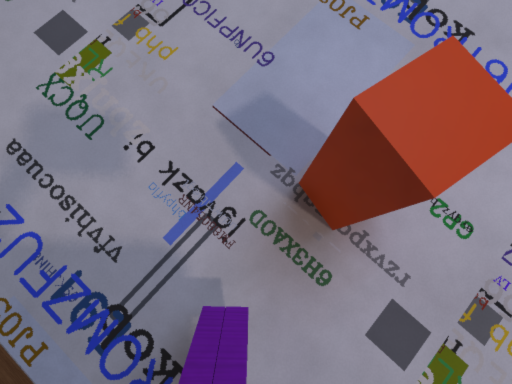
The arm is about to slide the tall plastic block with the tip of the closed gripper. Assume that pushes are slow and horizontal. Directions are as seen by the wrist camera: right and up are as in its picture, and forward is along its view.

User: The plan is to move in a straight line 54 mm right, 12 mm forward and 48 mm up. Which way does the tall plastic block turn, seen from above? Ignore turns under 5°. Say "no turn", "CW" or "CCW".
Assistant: CCW
